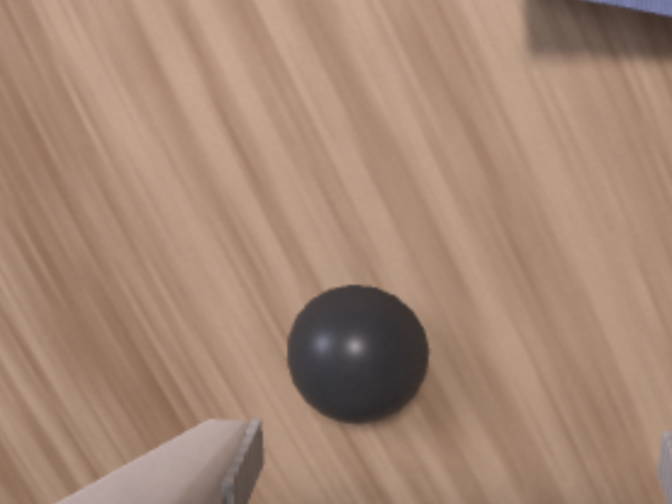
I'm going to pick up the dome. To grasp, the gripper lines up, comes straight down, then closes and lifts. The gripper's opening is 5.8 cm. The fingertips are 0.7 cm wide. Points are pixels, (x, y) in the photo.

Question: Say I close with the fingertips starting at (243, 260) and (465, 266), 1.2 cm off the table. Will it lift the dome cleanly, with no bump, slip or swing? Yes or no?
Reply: No
